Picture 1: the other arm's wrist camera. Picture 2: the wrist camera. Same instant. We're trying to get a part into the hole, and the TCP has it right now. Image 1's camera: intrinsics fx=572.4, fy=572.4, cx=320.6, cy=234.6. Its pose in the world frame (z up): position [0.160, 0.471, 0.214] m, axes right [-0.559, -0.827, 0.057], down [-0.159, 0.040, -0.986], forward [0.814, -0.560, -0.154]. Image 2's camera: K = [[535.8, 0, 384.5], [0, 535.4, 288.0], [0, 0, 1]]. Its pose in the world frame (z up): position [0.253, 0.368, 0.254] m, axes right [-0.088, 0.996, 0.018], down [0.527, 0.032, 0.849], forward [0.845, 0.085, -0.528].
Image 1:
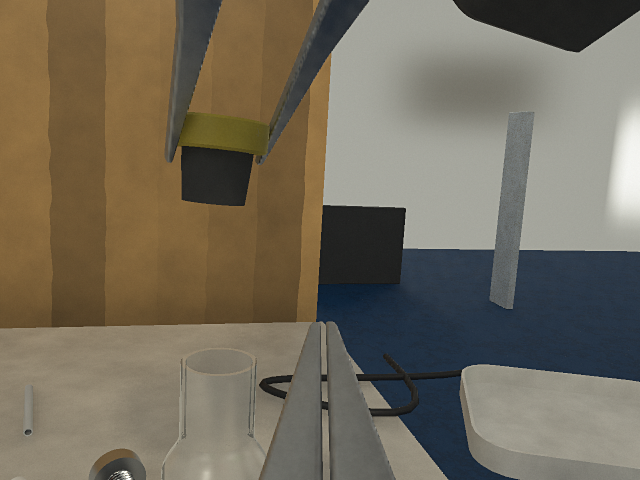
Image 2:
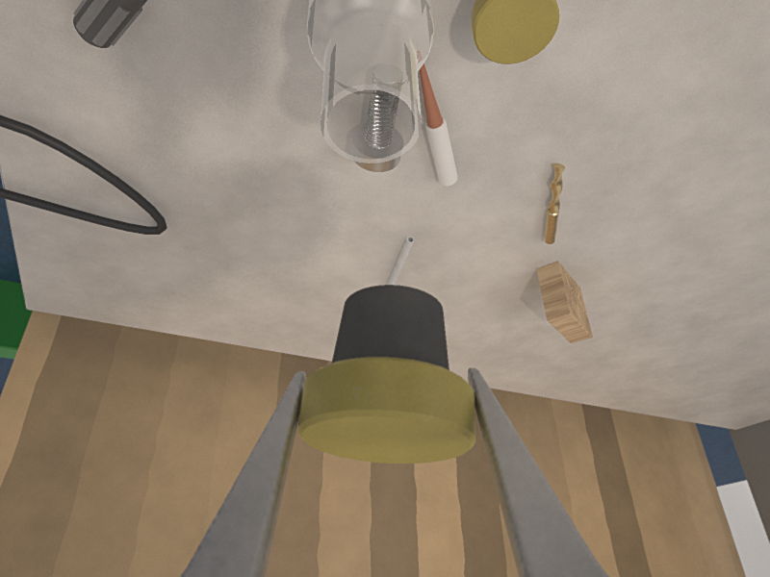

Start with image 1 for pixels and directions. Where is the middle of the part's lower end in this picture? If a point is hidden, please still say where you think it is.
(213, 202)
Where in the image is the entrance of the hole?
(219, 360)
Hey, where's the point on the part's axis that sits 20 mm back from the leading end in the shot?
(218, 150)
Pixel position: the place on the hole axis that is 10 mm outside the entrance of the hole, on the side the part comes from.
(219, 337)
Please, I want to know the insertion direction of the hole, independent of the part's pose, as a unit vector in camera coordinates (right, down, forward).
[-0.06, 0.99, 0.15]
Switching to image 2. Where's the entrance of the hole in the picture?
(371, 126)
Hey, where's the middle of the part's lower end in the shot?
(393, 310)
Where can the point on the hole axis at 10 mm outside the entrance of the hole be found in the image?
(371, 149)
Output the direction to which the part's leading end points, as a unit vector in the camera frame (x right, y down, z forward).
[0.06, -0.85, 0.52]
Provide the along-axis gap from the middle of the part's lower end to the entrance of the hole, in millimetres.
65.6 mm
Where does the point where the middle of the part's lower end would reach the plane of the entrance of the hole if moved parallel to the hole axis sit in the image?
(387, 124)
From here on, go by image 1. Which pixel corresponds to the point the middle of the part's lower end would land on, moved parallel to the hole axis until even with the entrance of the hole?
(208, 364)
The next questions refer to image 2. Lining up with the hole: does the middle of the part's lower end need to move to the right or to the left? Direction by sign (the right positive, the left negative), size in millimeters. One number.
-5.2
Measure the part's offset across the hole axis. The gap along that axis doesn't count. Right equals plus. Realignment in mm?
-5.2 mm
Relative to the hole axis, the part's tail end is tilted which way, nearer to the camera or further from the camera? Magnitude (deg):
Further, 1°
